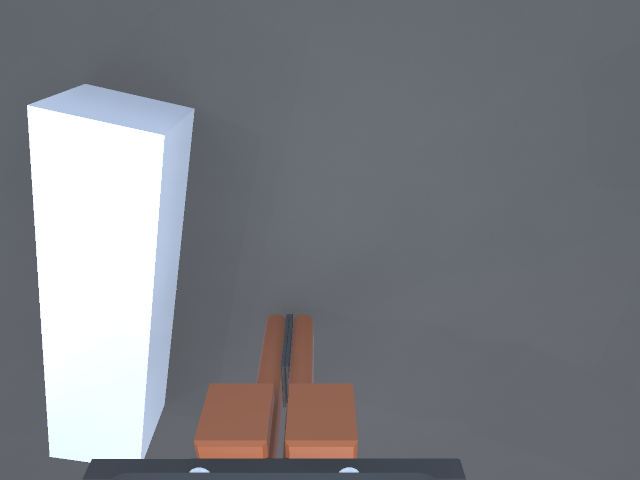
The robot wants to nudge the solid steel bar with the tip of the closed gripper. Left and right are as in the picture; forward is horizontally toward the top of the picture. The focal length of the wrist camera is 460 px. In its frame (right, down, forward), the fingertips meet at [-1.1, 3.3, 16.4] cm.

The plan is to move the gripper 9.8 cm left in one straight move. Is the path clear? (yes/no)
no
